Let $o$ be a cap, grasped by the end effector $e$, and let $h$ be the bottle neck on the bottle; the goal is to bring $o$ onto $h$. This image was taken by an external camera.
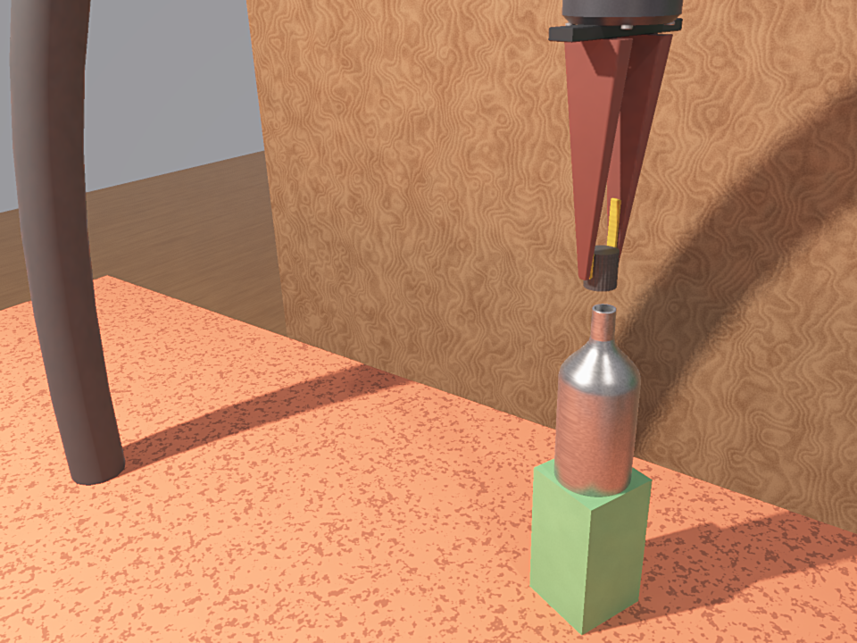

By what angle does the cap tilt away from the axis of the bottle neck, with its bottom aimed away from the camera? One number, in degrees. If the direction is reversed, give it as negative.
-1.7
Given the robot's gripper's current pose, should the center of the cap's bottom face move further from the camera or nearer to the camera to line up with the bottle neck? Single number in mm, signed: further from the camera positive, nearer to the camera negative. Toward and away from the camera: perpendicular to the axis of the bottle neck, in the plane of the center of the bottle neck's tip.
+2.2
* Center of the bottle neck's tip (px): (604,308)
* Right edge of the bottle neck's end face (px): (616,309)
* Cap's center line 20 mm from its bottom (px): (602,251)
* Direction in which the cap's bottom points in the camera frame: [0.03, 0.92, 0.39]
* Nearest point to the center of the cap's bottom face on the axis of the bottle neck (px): (606,284)
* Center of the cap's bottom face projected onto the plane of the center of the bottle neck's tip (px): (598,309)
